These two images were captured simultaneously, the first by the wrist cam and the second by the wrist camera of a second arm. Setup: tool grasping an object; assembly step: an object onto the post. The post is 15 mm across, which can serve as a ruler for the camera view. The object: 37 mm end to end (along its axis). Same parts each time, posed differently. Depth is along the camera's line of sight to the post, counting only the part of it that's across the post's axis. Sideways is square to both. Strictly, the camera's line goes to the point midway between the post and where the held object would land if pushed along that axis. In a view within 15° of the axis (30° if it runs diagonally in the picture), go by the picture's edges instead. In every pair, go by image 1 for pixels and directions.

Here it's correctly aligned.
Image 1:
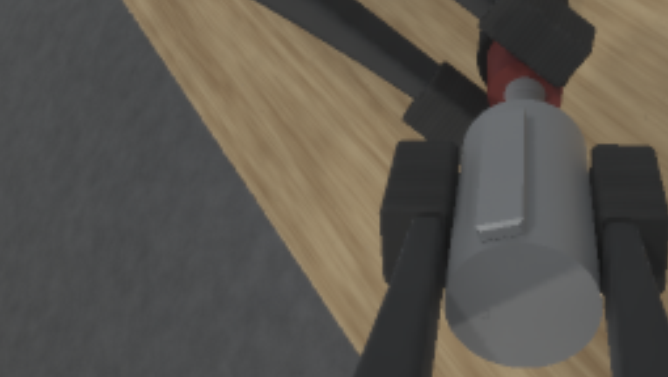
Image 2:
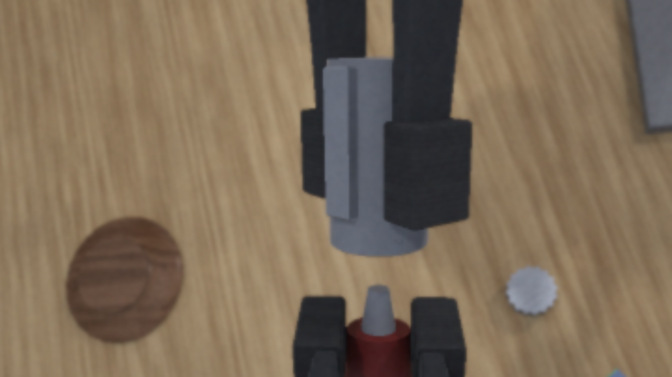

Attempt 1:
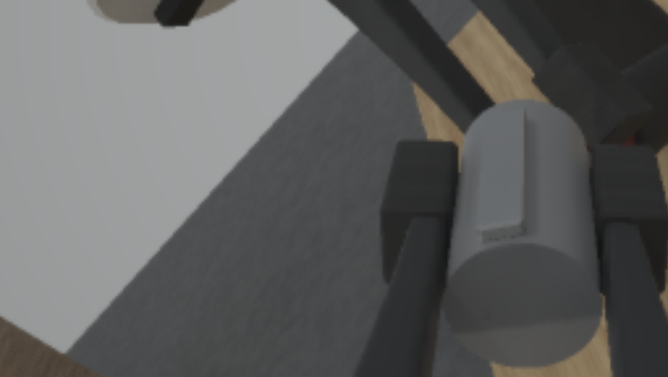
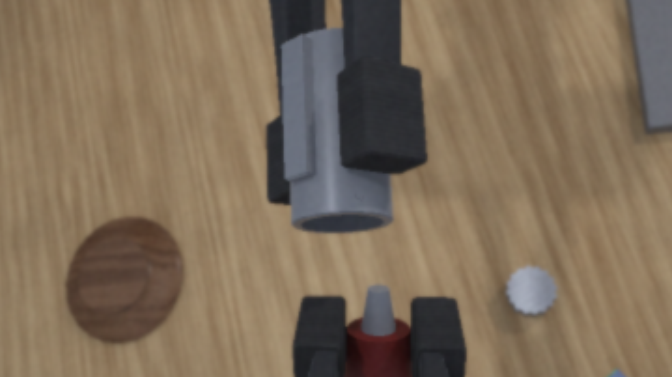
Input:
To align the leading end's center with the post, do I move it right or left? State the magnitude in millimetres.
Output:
left, 0.5 mm

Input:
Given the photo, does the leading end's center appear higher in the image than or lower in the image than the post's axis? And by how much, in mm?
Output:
higher, 8.8 mm

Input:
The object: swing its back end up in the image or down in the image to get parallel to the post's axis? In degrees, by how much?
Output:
up, 14 deg

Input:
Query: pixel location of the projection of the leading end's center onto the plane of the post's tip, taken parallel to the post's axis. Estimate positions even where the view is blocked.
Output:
(559, 128)

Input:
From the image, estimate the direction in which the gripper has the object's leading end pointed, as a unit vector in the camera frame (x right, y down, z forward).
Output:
[0.08, -0.40, 0.91]

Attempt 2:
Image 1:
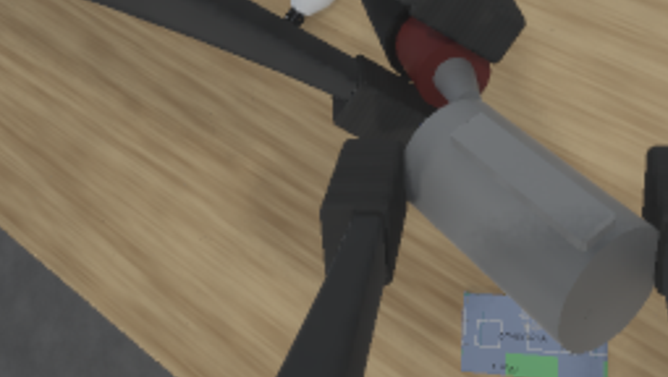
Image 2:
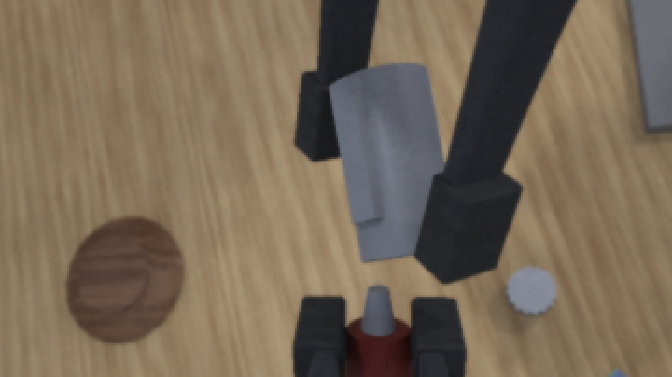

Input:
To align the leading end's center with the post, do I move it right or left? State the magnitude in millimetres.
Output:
right, 6.7 mm

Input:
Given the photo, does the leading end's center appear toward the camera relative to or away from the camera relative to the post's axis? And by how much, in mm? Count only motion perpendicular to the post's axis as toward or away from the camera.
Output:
away, 1.2 mm

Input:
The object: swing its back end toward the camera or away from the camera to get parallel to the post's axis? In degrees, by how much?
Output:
toward, 11 deg

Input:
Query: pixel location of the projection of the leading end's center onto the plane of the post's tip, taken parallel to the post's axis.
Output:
(436, 126)

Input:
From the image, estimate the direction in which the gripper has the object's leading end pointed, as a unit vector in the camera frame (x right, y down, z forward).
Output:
[-0.60, -0.40, 0.69]

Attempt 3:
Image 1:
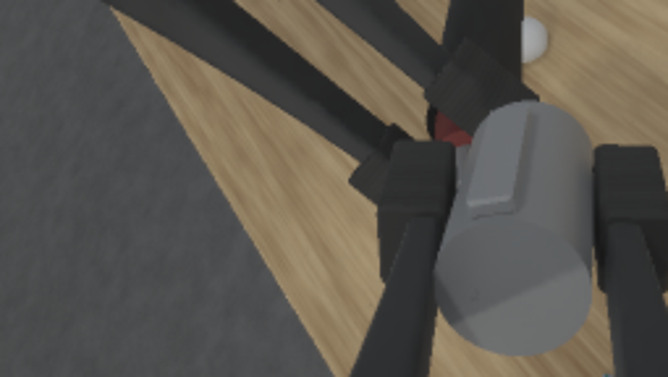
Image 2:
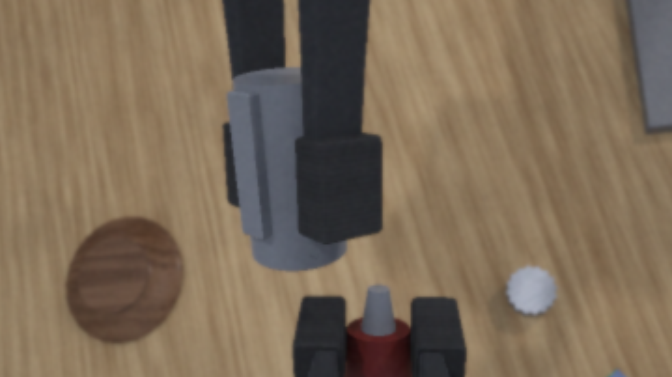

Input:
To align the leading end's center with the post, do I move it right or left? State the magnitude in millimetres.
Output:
left, 10.7 mm

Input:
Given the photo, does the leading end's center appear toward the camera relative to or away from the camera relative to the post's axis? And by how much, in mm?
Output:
toward, 12.6 mm

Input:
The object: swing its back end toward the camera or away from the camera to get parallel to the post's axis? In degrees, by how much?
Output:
away, 5 deg

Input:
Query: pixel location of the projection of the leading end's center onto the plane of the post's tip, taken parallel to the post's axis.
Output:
(531, 132)

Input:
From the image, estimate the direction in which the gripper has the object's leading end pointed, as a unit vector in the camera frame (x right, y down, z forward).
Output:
[0.15, -0.31, 0.94]

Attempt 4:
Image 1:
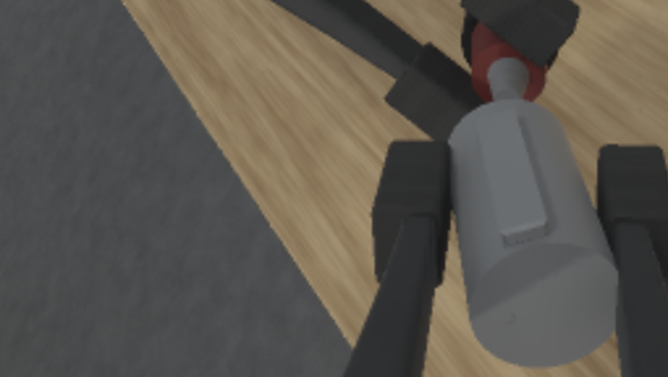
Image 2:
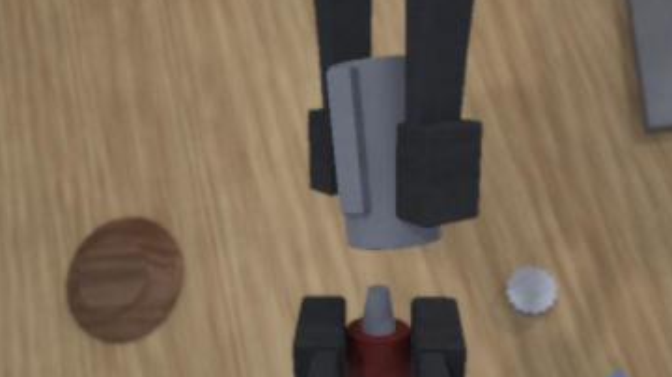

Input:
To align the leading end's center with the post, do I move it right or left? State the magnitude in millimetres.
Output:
left, 0.3 mm

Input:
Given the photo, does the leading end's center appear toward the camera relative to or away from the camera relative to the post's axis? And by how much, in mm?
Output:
away, 4.2 mm

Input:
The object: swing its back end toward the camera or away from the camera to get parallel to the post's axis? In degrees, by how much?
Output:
0 deg

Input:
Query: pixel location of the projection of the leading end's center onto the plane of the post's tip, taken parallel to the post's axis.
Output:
(508, 122)

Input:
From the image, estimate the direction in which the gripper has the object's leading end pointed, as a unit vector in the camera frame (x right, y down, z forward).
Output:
[-0.09, -0.40, 0.91]

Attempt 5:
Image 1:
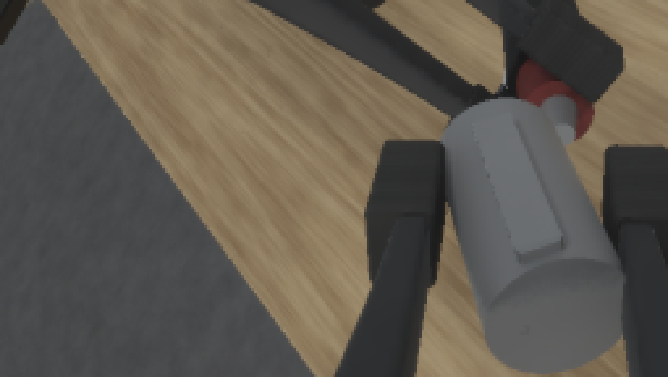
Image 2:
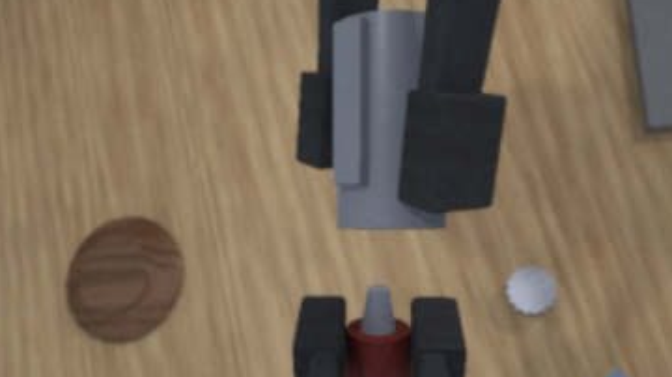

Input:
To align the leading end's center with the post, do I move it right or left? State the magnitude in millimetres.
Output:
right, 11.5 mm

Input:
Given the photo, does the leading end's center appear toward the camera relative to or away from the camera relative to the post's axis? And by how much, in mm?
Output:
toward, 7.7 mm

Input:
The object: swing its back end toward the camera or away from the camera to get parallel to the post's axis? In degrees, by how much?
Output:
toward, 10 deg

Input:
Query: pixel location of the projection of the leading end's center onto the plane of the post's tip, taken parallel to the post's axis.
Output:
(494, 104)

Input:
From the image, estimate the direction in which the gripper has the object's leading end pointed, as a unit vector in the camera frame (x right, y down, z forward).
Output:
[-0.18, -0.47, 0.87]
